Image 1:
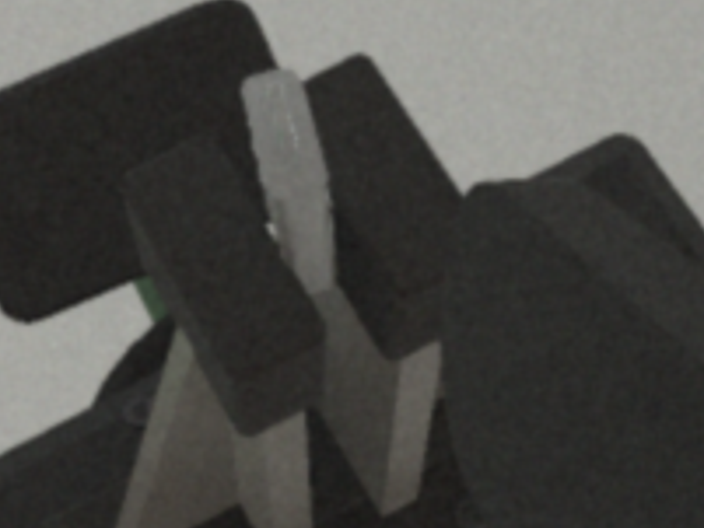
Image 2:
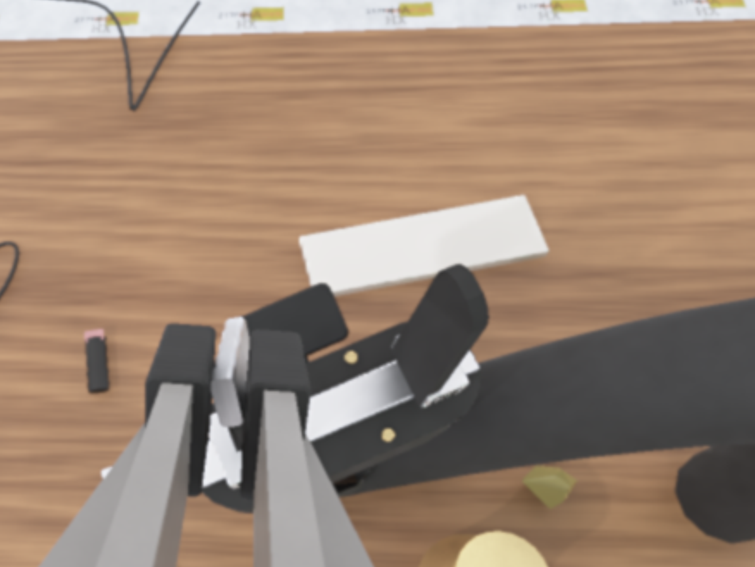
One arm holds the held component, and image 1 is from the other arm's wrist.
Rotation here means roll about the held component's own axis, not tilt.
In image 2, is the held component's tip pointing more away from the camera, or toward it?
away
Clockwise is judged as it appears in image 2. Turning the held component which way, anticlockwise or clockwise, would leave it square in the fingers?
clockwise
